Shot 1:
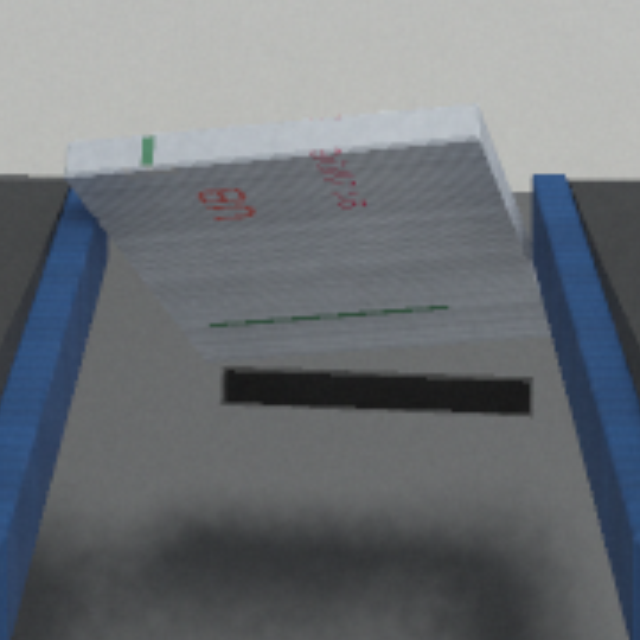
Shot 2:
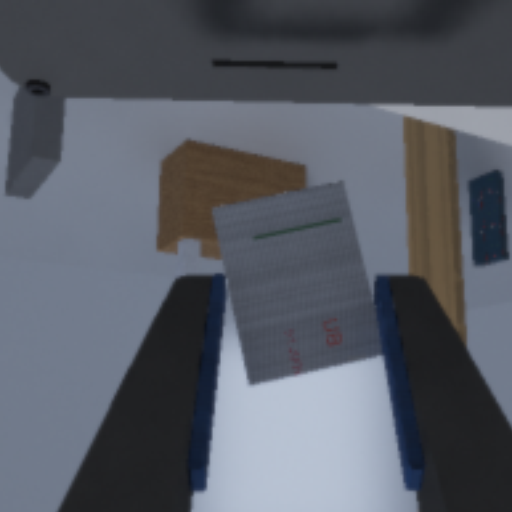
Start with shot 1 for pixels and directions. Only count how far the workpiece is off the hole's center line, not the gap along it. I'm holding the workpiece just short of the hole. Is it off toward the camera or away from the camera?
It's off toward the camera.
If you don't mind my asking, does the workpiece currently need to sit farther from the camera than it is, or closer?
farther
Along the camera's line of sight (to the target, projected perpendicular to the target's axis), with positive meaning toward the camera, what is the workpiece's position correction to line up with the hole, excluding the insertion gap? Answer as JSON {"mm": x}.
{"mm": -4.7}
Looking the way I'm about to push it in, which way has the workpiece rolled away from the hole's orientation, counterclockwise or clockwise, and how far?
Counterclockwise, 2°.
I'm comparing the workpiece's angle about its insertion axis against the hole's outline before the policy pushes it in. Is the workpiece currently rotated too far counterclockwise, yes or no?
Yes.
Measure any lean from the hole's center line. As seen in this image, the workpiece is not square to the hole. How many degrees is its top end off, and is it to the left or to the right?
13 degrees, to the left
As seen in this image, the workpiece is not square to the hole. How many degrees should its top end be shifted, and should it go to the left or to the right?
13 degrees, to the right
